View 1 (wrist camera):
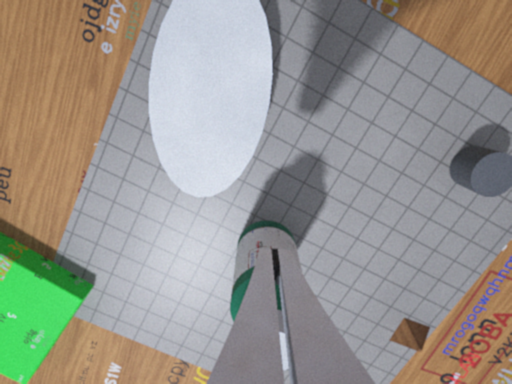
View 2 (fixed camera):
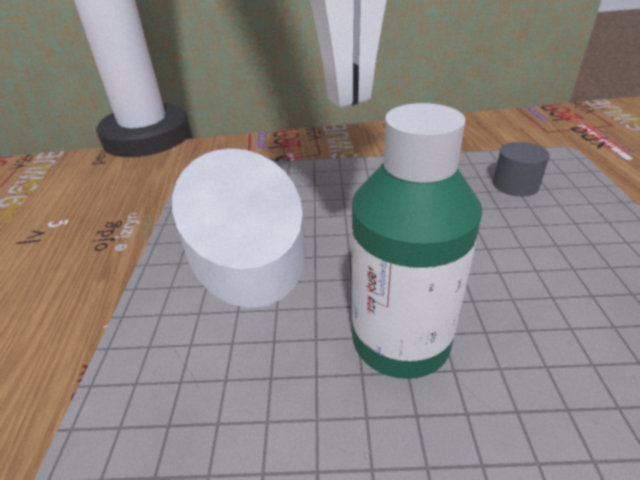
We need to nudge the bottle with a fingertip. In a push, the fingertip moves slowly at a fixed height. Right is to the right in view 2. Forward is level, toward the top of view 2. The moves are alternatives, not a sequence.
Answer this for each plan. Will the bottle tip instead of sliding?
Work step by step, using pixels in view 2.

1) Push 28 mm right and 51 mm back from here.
Center of mass: (408, 264)
Path: (349, 101) to (432, 150)
The push is 113 mm up, and the edge of the base is 26 mm past the center of mass.
Tipping takes table friction over about 0.2, and most tables have more.
Answer: Yes.

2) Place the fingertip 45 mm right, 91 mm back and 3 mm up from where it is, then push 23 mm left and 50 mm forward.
Center of mass: (408, 264)
Path: (522, 200) to (412, 130)
The push is 116 mm up, and the edge of the base is 26 mm past the center of mass.
Tipping takes table friction over about 0.2, and most tables have more.
Answer: Yes.
